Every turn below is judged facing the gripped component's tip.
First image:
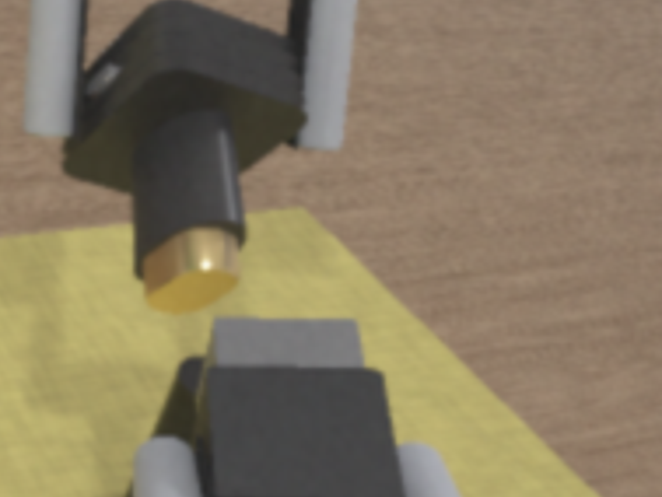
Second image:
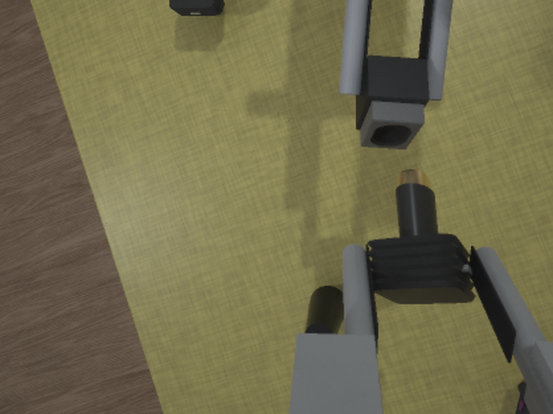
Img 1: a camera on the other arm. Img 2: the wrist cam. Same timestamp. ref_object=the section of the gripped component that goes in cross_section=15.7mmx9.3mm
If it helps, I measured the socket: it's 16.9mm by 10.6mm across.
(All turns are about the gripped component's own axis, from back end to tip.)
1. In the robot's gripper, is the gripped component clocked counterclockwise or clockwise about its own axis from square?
Clockwise
